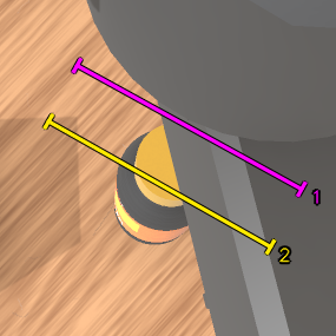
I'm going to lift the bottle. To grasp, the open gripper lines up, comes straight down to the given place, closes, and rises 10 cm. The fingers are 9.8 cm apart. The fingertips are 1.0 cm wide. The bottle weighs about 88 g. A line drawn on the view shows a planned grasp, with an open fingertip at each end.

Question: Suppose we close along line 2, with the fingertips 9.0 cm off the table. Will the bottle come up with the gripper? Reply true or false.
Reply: true
